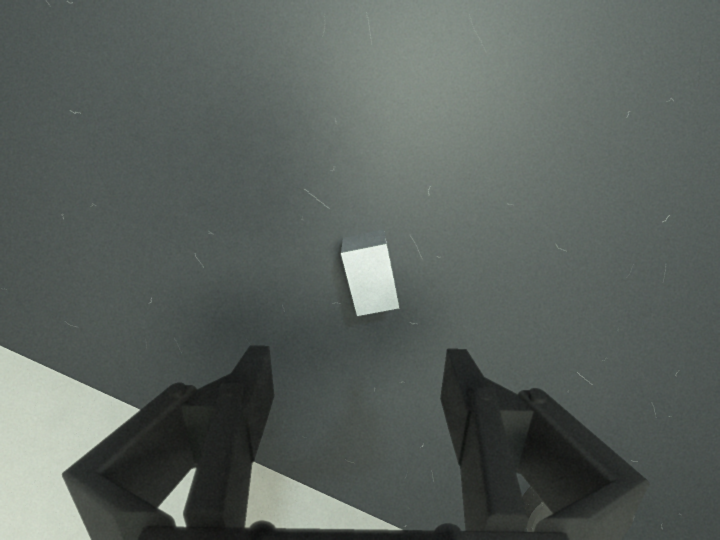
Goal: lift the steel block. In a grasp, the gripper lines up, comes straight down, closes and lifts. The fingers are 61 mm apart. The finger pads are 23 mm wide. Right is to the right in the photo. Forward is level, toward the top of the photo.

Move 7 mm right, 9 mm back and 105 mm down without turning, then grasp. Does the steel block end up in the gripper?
Yes
